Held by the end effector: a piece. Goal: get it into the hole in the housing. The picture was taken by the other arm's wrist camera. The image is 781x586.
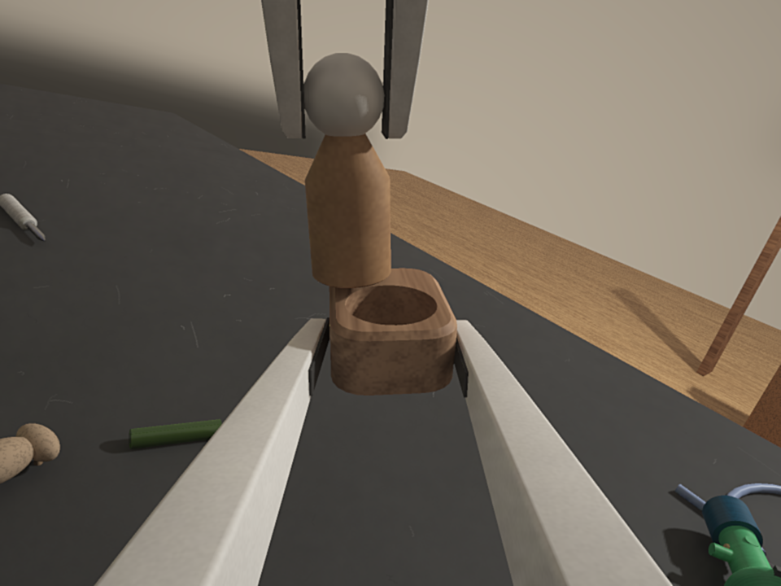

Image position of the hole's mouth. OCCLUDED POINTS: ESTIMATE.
(391, 303)
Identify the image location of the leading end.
(351, 272)
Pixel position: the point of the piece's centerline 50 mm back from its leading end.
(342, 67)
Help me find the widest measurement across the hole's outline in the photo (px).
92 px
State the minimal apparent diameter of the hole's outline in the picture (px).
40 px
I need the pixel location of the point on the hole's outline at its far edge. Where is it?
(389, 285)
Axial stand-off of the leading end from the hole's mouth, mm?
3.5 mm
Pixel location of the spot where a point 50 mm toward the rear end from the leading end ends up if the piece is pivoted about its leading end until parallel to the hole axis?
(351, 67)
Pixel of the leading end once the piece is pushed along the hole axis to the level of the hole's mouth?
(351, 285)
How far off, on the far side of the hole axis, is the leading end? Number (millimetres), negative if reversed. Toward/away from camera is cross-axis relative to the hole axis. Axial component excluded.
+11.3
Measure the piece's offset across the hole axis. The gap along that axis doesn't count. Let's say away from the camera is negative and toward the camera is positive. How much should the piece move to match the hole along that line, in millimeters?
+11.3 mm
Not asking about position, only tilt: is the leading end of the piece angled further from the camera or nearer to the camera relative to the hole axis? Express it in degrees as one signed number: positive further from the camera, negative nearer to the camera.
+0.3
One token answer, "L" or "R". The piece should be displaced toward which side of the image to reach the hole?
R
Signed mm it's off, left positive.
10.2 mm
